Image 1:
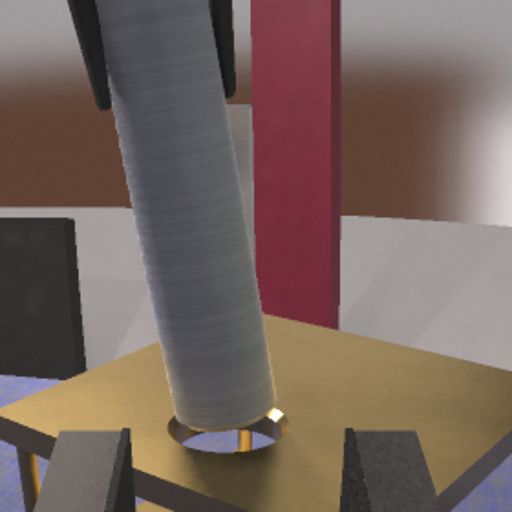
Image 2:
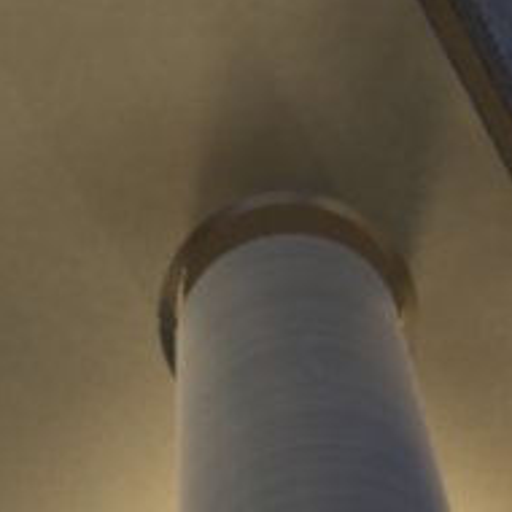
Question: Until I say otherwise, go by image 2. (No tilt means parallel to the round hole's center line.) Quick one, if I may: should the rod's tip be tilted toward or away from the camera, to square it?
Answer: Away
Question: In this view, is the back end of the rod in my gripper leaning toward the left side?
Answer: No
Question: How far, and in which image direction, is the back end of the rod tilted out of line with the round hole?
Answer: 8° to the right
